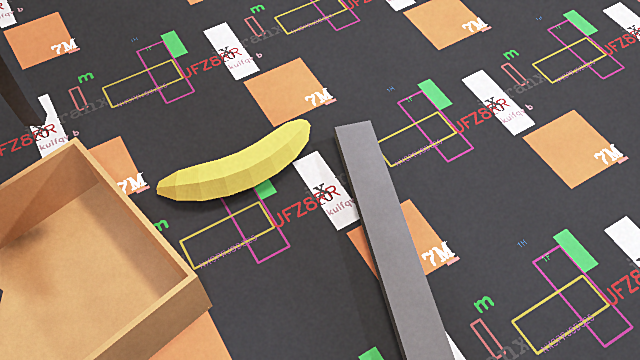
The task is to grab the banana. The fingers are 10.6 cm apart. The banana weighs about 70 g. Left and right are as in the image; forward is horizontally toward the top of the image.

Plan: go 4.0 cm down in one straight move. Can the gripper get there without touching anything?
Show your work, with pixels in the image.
Path of the gripper's tip: [14, 201] to [44, 232]
Height above the table: 11.0 cm to 7.0 cm
Nothing is in the way.
Answer: Yes
